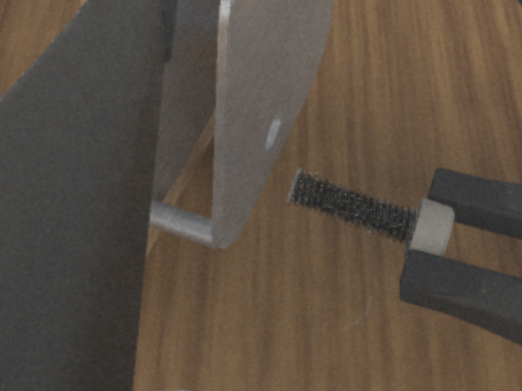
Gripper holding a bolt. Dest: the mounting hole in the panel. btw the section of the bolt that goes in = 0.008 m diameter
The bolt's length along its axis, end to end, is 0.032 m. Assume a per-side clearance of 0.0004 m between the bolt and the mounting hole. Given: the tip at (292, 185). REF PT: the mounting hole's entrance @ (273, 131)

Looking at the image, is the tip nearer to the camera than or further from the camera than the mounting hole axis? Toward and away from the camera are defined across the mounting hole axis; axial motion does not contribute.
Nearer
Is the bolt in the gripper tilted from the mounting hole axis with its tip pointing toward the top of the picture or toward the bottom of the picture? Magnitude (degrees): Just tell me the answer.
Up, 0.8 degrees
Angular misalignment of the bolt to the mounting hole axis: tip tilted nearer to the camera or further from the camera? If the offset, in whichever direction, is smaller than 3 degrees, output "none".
Nearer
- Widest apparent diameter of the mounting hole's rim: 43 px
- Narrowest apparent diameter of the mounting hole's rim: 8 px
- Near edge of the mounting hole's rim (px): (269, 129)
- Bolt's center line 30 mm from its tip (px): (435, 236)
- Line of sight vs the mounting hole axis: 79.0 degrees
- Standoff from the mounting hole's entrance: 8 mm
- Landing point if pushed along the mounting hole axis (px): (256, 173)
